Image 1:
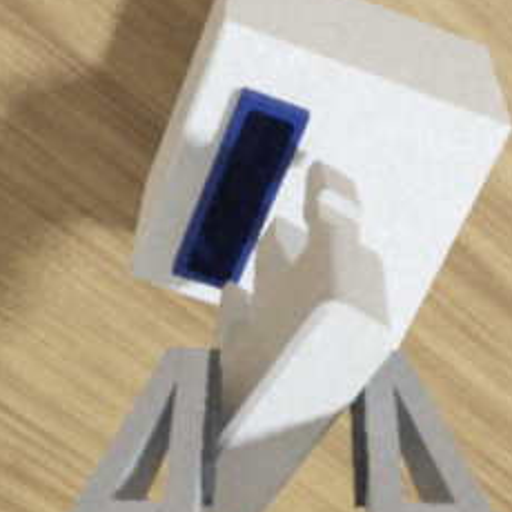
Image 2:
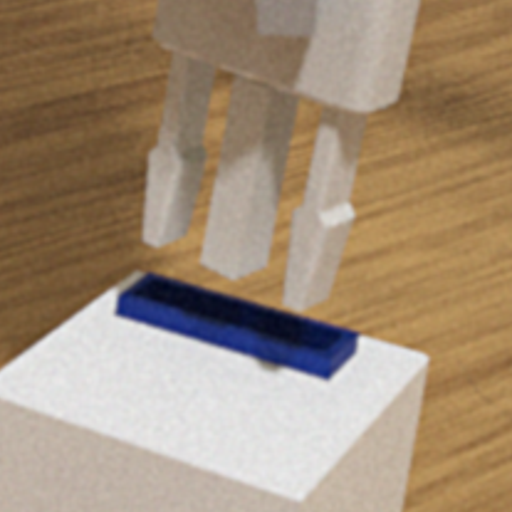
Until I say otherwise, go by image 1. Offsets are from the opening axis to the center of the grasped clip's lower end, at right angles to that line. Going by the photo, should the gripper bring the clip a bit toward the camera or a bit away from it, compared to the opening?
A bit toward the camera, 1 mm.

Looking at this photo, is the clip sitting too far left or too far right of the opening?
It's sitting too far right.

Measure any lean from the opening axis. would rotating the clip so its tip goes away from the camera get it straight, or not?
no

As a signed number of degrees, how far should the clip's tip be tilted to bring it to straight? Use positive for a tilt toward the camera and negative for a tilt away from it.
+3°

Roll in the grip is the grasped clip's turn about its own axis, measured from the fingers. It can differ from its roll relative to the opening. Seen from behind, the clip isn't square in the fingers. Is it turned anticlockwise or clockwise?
clockwise

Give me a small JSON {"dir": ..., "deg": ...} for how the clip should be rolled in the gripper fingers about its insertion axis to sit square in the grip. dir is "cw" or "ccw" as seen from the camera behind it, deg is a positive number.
{"dir": "ccw", "deg": 32}

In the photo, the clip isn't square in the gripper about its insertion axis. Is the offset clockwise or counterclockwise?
Clockwise

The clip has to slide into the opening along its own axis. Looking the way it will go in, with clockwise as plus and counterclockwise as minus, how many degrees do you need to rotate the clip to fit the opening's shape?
-11°
